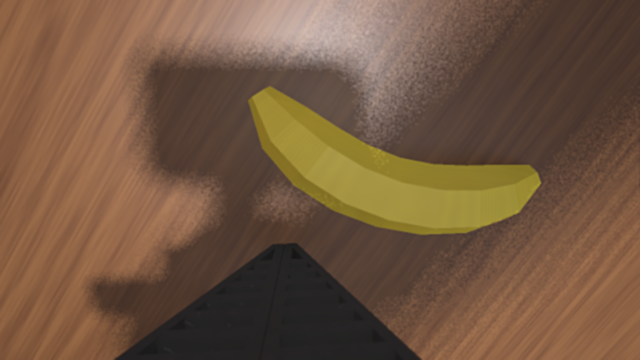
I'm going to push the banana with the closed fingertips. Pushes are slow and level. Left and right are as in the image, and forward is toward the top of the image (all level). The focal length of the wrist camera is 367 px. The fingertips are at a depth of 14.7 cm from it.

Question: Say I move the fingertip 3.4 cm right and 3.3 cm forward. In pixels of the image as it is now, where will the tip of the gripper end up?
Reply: (372, 177)

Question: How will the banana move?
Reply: It slides, and turns clockwise by about 15° (seen from above).
